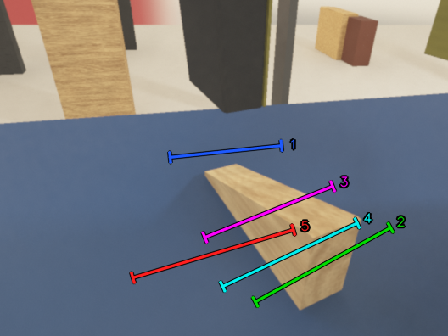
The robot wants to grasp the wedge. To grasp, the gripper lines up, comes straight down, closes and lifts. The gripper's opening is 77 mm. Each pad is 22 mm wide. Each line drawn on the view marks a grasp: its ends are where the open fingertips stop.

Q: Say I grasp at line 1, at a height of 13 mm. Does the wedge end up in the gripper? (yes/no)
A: no
